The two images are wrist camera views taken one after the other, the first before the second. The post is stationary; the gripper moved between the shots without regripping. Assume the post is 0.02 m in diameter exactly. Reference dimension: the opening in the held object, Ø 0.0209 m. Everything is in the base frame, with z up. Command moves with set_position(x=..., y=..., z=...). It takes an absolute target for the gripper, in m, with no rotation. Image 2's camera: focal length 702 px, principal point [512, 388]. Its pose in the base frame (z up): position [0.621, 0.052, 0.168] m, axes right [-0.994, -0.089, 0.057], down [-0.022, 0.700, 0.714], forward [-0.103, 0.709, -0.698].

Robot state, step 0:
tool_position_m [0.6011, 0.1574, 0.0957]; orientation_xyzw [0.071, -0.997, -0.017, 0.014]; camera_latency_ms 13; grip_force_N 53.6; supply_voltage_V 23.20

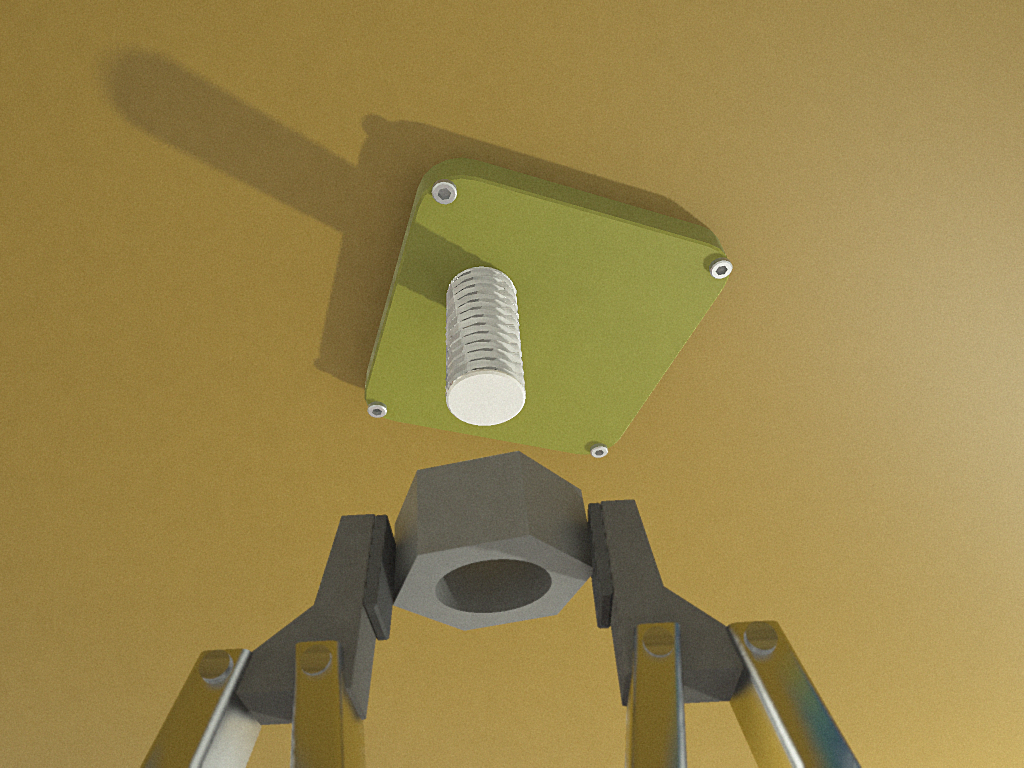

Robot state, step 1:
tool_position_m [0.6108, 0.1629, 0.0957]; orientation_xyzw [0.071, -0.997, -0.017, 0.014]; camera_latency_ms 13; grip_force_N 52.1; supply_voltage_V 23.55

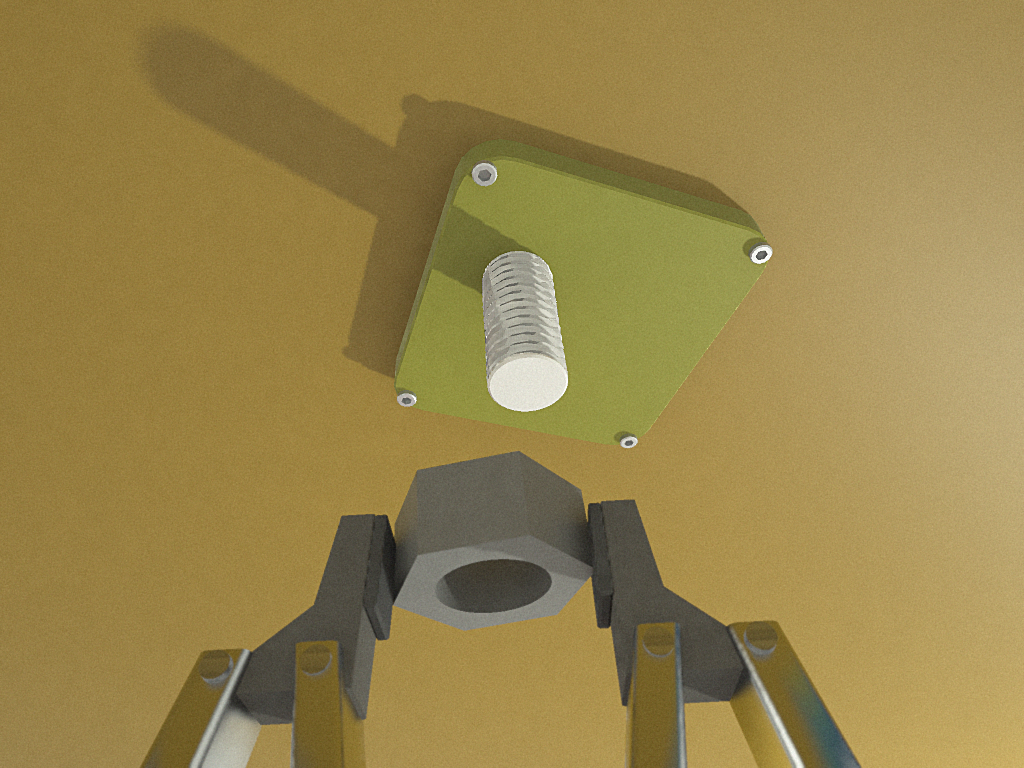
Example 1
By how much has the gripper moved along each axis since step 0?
[0.0097, 0.0055, 0.0000]
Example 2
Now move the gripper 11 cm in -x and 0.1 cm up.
set_position(x=0.5008, y=0.1629, z=0.0967)
